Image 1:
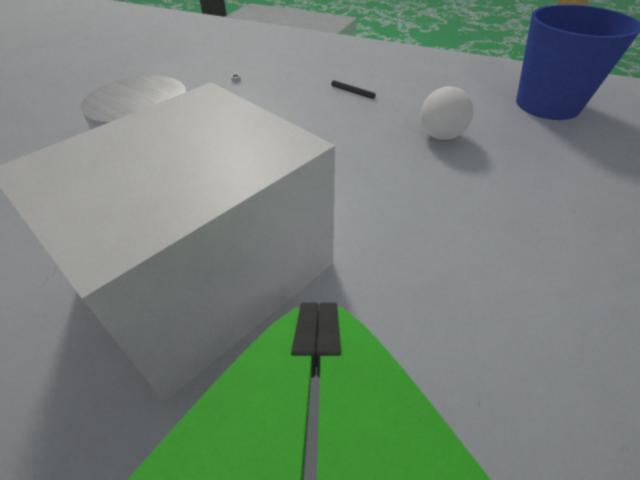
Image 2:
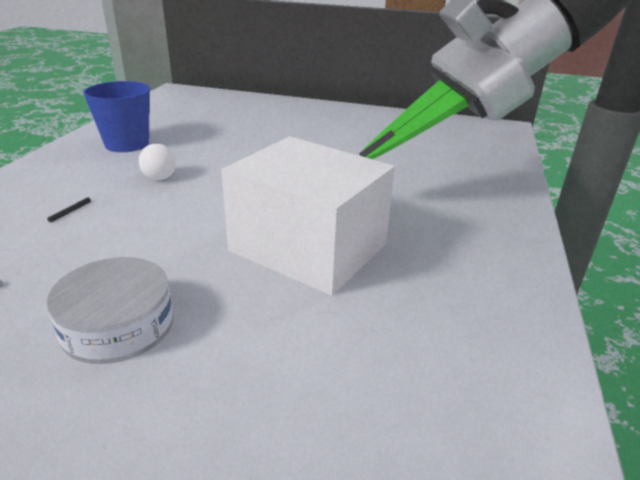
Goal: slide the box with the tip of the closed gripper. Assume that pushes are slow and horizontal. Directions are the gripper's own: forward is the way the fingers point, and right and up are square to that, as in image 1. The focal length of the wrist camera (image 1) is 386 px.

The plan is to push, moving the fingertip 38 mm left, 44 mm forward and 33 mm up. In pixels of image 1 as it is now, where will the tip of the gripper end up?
[240, 214]

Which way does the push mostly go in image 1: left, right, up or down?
up

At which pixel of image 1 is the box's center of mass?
[190, 224]

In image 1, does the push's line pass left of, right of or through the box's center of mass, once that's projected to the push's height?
Right of it

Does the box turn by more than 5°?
Yes

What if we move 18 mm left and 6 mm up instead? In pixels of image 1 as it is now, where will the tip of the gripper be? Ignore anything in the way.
[271, 297]

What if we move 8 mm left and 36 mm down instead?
[298, 398]

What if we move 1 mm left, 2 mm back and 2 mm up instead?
[316, 309]

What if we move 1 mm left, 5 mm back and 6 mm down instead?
[315, 332]
